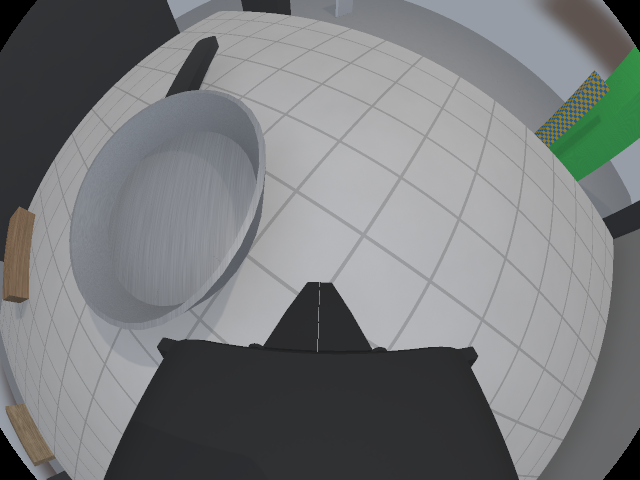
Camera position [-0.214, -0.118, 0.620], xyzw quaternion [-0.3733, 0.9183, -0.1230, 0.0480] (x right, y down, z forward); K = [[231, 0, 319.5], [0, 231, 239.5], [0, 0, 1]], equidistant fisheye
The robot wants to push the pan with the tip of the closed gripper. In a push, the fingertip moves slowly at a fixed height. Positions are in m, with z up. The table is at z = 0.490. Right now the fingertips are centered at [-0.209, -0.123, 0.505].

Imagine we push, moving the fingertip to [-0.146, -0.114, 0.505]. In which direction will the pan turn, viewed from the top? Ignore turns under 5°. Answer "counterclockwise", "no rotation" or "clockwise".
no rotation

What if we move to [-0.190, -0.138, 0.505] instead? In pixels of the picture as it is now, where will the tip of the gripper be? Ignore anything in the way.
[312, 240]

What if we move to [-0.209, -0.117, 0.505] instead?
[311, 295]
